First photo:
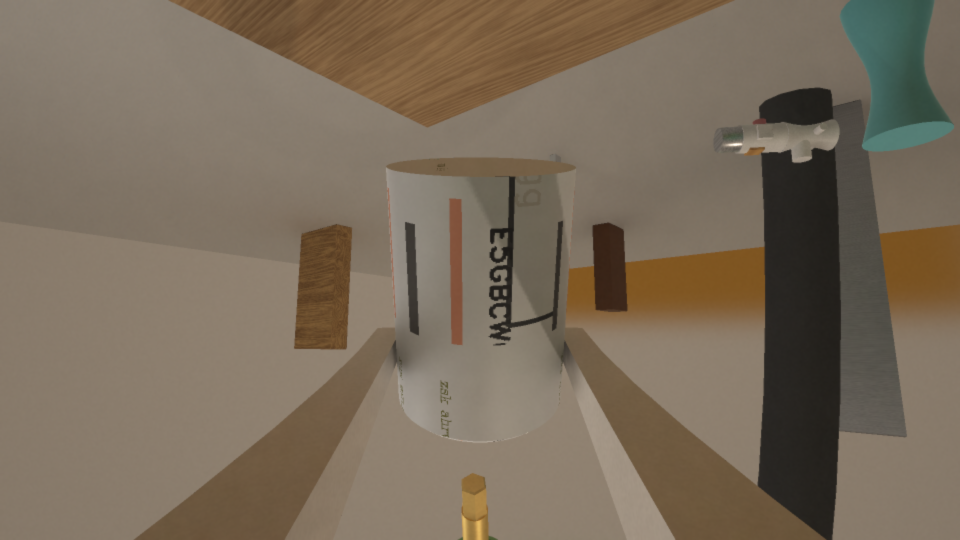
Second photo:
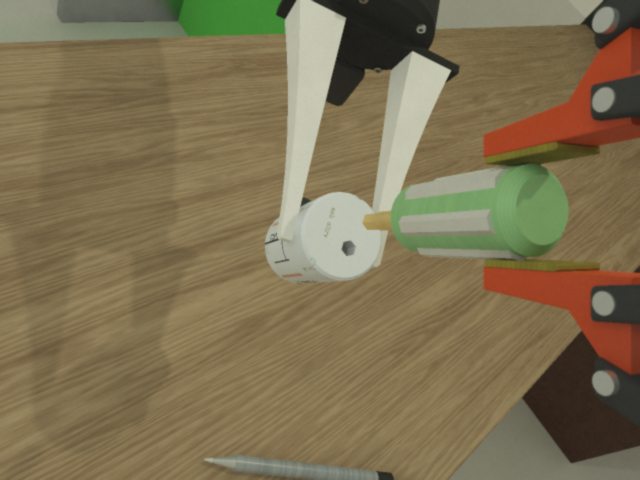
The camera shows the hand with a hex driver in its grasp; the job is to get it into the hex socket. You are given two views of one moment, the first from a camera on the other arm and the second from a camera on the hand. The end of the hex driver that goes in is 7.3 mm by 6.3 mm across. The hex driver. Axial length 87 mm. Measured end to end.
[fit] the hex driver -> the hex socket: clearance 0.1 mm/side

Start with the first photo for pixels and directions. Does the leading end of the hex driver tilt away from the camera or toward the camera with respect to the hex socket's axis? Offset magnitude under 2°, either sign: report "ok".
toward
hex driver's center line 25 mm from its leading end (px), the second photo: (403, 219)
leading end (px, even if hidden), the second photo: (369, 221)
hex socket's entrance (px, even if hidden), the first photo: (493, 383)
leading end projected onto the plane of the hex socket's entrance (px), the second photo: (342, 229)
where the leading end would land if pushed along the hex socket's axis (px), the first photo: (473, 398)
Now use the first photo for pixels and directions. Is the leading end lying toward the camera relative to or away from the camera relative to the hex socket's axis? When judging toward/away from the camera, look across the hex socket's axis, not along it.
toward
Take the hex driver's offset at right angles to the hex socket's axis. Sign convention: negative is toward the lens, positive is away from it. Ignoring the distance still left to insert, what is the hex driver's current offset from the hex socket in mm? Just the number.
-7.2
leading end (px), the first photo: (473, 482)
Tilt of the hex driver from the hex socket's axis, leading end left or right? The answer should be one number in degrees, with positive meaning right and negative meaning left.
-2
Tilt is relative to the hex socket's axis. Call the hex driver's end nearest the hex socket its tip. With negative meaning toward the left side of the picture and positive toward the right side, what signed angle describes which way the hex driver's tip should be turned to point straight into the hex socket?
+2°
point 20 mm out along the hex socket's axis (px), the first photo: (492, 446)
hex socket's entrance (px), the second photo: (348, 248)
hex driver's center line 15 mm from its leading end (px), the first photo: (475, 522)
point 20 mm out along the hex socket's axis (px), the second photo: (370, 243)
